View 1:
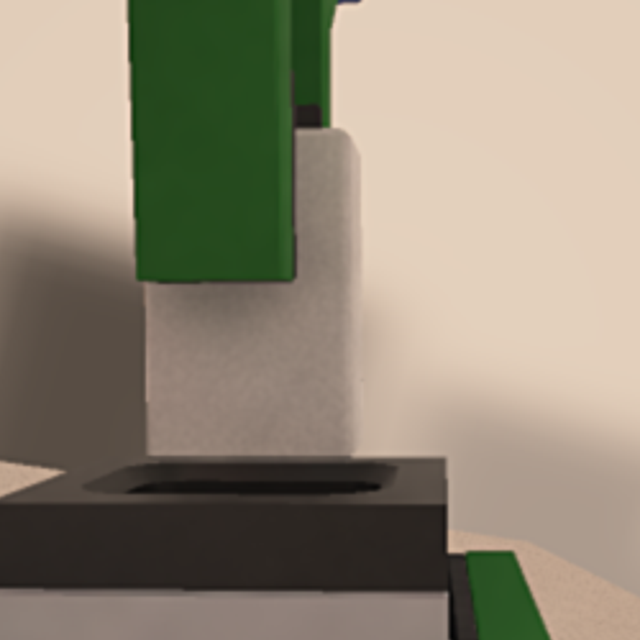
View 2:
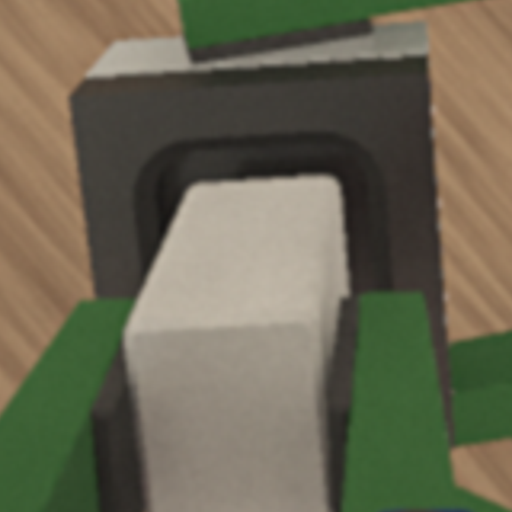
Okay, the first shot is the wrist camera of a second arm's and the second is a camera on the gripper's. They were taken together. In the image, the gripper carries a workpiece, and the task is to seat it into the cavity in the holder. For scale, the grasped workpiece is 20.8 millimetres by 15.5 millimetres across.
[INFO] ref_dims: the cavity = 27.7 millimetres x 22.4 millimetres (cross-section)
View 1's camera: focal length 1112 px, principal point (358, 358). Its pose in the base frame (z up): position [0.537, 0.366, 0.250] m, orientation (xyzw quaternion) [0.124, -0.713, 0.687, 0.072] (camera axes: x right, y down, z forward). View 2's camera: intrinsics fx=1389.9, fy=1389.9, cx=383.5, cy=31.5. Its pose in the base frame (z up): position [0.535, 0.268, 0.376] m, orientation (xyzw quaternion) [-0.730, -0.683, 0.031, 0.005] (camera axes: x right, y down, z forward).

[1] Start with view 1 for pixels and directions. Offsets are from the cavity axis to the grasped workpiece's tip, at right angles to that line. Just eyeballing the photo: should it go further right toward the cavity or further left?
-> It should go further left.

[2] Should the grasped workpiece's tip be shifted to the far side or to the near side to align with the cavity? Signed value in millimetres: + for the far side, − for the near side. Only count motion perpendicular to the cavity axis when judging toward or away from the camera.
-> 1.1
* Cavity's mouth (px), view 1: (248, 476)
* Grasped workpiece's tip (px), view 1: (260, 454)
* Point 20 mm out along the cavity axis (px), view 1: (245, 288)
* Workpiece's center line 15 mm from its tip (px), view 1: (259, 312)
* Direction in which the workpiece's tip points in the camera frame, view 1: [0.01, 1.00, 0.03]
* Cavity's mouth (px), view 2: (267, 278)
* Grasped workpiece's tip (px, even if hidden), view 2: (271, 273)
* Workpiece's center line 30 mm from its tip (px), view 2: (235, 421)
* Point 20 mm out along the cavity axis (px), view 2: (245, 367)
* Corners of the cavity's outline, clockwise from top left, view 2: (146, 160), (363, 146), (383, 392), (175, 404)
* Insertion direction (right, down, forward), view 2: [0.02, -0.23, 0.97]
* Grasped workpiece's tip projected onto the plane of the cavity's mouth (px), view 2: (274, 264)
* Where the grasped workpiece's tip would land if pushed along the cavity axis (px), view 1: (260, 477)
